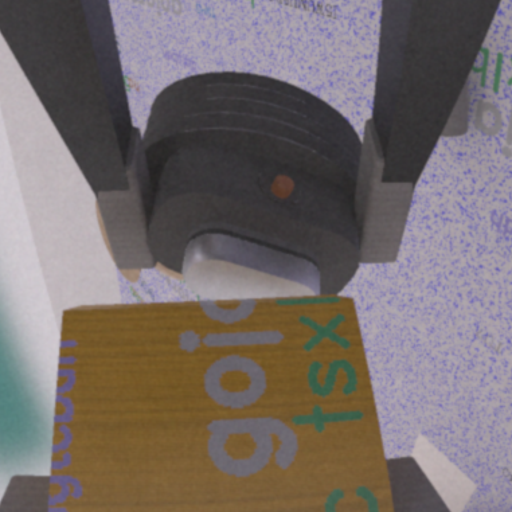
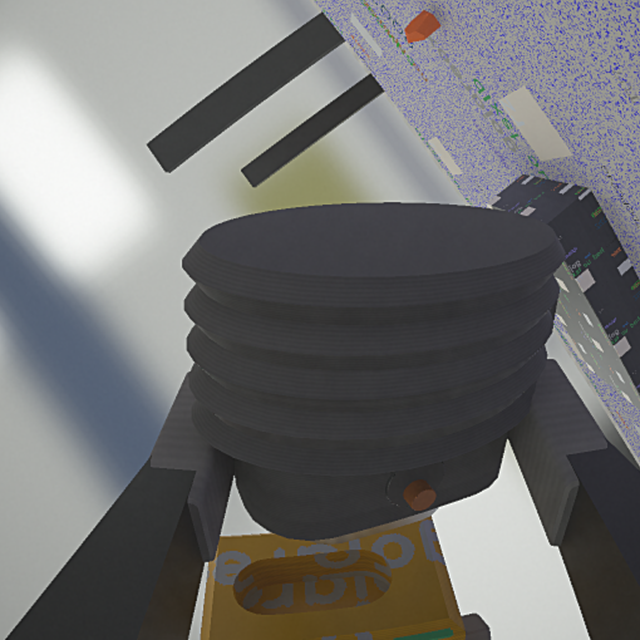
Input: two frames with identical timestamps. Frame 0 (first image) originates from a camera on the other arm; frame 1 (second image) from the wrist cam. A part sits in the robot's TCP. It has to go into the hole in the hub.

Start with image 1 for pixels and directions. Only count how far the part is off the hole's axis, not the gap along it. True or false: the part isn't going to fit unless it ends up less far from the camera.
True
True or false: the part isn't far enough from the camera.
False
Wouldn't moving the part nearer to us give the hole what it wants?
Yes
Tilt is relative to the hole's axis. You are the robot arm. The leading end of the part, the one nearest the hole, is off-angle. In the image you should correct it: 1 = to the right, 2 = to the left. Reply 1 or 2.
1
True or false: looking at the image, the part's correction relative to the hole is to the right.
False
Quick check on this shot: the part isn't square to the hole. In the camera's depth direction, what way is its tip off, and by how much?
Toward the camera, 4°
